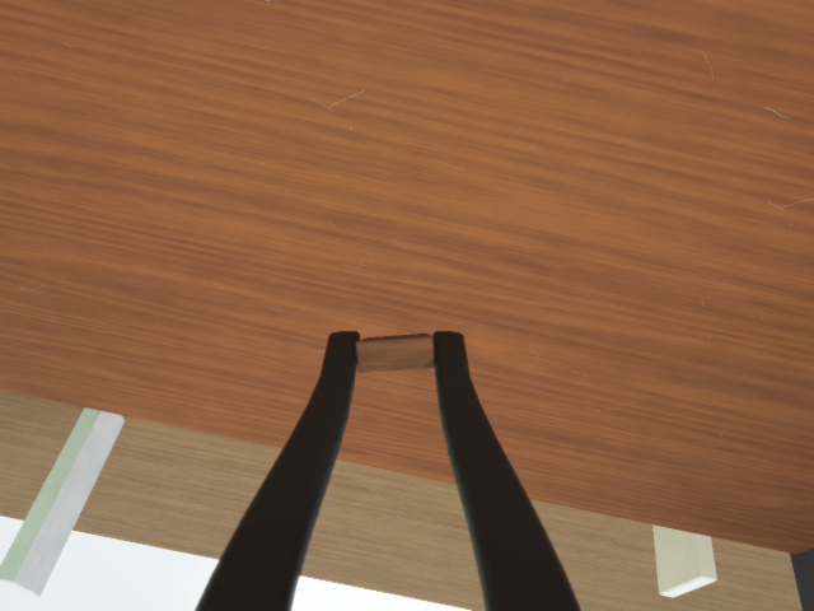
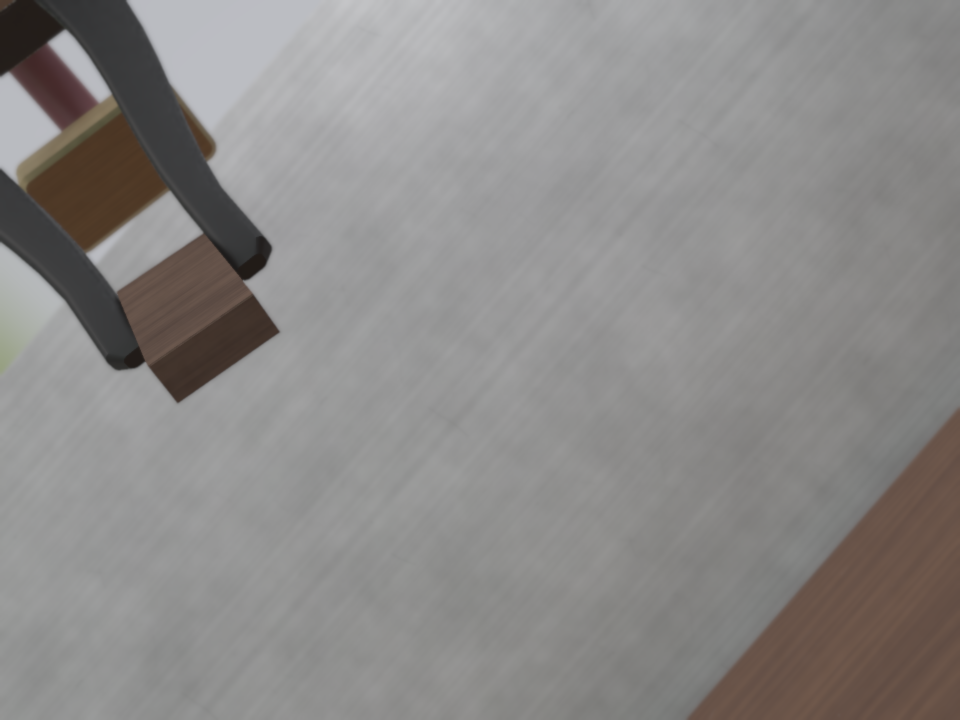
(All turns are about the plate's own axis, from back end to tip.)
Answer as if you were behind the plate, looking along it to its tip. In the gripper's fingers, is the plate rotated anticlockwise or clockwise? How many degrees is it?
4° anticlockwise

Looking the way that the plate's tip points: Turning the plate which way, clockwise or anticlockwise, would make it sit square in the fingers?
Clockwise

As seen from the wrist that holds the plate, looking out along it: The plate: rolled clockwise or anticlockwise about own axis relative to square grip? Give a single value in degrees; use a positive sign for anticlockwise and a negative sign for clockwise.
4

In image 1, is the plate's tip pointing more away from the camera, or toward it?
Away

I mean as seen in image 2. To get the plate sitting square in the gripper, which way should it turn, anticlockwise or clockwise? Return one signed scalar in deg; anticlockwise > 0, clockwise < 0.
4
